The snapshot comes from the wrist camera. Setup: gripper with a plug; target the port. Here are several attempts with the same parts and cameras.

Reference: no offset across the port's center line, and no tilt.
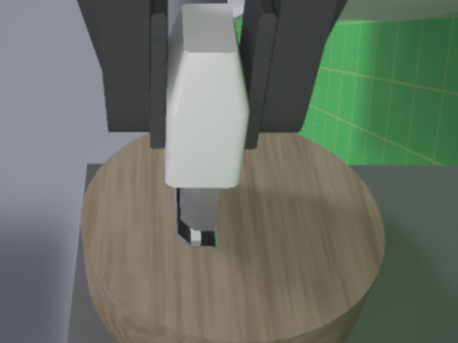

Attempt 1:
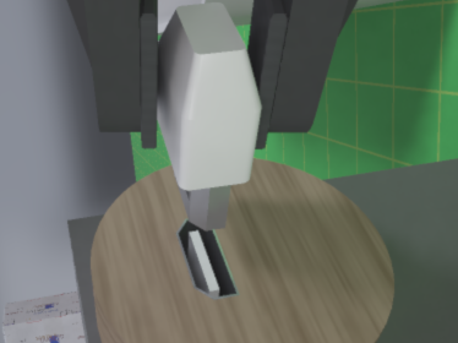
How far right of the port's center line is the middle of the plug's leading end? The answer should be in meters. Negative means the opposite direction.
-0.002
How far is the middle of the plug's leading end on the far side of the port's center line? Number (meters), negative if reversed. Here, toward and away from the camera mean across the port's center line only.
0.005
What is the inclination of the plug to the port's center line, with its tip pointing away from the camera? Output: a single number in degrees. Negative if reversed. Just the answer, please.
0
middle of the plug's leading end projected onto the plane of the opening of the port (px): (194, 227)
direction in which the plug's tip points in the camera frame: [0.01, 0.67, 0.74]

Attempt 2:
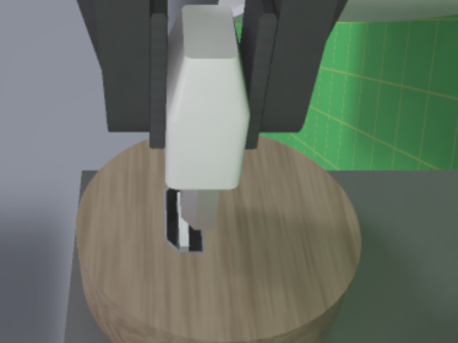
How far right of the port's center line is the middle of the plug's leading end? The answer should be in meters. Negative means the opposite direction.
0.002
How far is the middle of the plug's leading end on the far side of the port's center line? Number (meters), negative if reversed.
-0.002
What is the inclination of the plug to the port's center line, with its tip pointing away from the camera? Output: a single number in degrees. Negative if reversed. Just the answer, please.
2
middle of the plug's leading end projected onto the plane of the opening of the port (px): (192, 226)
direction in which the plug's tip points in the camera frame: [0.01, 0.63, 0.78]

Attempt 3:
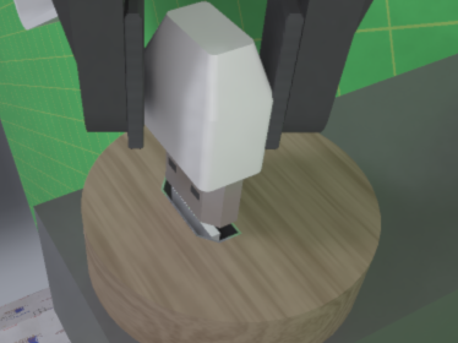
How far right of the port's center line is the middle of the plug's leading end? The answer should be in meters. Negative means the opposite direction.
0.000
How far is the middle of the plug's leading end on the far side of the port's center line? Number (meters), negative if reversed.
0.000
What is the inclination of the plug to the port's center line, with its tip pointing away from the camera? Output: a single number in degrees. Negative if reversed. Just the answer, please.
0
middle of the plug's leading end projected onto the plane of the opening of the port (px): (195, 205)
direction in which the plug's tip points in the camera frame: [0.01, 0.67, 0.75]

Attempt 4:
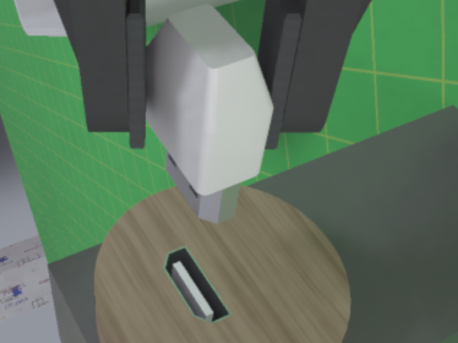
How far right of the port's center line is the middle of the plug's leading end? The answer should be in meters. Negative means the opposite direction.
-0.002
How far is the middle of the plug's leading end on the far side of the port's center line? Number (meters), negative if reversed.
0.003
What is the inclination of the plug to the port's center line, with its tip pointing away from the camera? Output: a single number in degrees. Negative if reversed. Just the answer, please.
1
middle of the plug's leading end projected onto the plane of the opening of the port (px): (183, 268)
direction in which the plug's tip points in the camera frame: [0.01, 0.59, 0.81]

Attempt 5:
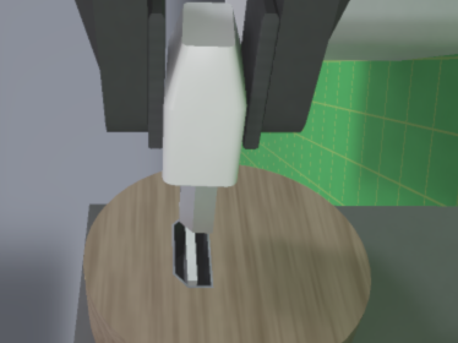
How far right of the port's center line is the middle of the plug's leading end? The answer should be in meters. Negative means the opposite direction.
0.000
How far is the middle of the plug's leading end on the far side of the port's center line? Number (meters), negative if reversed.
0.000
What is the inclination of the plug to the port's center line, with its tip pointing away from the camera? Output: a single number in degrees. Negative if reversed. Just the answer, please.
-1
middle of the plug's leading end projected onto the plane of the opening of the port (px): (192, 249)
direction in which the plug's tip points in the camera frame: [0.01, 0.71, 0.71]
